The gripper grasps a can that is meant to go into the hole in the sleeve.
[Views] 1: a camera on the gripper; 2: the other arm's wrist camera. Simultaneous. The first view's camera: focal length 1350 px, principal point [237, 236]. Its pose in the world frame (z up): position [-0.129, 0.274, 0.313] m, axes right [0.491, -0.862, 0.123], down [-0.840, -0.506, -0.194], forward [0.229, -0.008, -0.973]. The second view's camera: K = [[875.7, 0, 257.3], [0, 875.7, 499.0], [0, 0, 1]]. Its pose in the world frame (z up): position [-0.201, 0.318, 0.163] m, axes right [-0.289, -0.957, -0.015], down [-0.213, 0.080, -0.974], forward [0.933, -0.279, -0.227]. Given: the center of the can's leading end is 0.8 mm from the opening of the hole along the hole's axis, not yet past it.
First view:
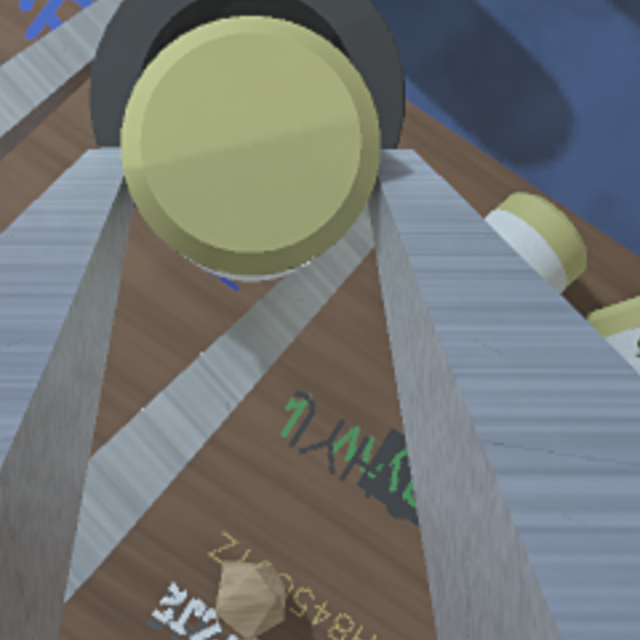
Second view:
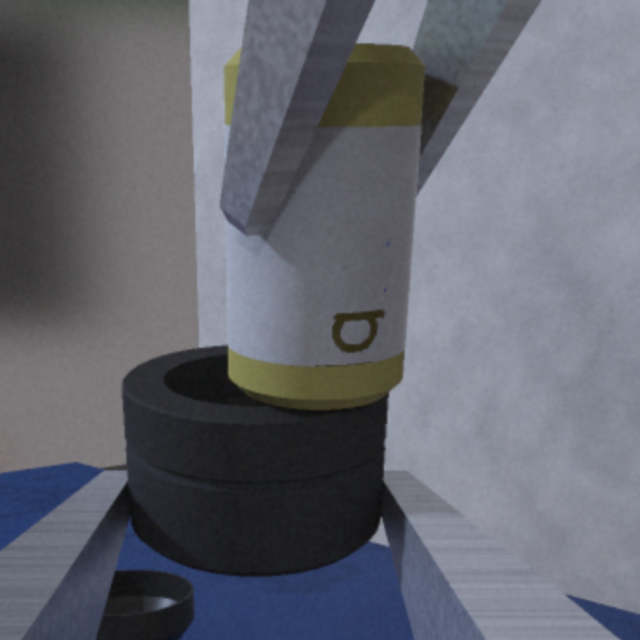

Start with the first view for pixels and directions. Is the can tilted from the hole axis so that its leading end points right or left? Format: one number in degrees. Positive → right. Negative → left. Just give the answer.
0

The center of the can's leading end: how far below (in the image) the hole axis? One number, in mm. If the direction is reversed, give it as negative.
+11.1

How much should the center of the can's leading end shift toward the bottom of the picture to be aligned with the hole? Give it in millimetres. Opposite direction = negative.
-11.1
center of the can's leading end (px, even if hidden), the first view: [251, 183]
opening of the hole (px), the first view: [247, 95]
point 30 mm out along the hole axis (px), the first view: [245, 51]
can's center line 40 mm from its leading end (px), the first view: [250, 145]
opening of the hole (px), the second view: [255, 377]
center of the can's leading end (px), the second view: [314, 386]
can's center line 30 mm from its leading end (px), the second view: [321, 161]
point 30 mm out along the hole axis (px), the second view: [255, 163]
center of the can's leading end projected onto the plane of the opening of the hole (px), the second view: [314, 391]
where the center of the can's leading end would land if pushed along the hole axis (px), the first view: [251, 183]
